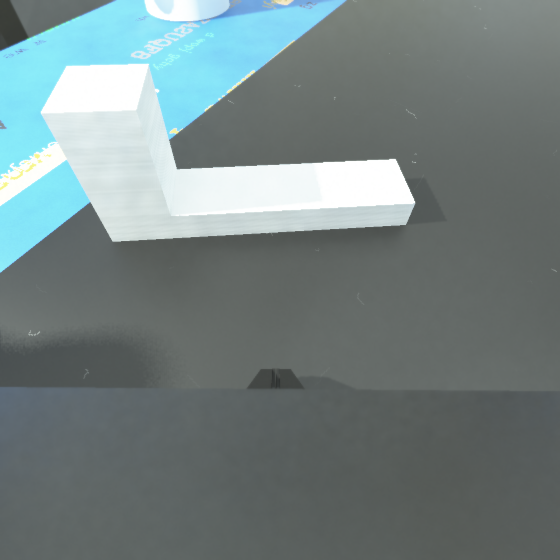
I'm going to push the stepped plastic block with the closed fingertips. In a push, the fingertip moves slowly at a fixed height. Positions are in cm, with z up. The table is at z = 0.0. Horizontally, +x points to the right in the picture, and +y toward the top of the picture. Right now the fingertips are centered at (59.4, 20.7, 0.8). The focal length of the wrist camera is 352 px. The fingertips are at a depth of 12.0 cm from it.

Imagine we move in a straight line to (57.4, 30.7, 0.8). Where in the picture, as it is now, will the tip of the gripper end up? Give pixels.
(236, 181)

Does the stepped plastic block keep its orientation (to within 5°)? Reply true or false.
false
